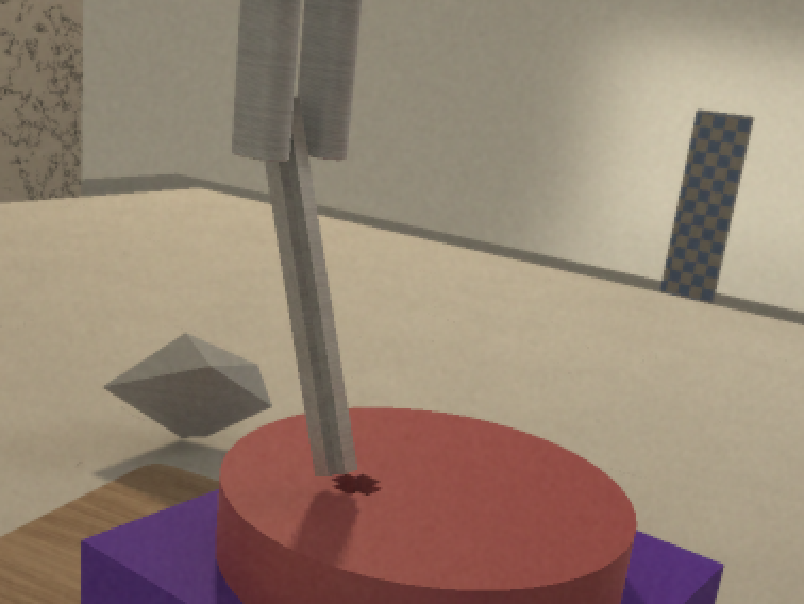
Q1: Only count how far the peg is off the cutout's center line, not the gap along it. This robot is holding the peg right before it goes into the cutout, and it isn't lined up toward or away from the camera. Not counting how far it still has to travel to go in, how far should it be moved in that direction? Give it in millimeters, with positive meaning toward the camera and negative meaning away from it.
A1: -5.8 mm

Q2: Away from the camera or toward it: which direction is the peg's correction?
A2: Away from the camera.

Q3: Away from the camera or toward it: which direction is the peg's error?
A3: Toward the camera.

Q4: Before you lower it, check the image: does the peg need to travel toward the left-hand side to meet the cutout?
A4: No

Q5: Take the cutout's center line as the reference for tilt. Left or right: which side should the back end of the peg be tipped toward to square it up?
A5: Right

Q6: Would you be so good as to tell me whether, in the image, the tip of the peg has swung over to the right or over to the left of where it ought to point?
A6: It has swung 14.8° over to the right.

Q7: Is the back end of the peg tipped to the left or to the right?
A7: left

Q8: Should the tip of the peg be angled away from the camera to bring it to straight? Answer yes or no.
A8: yes
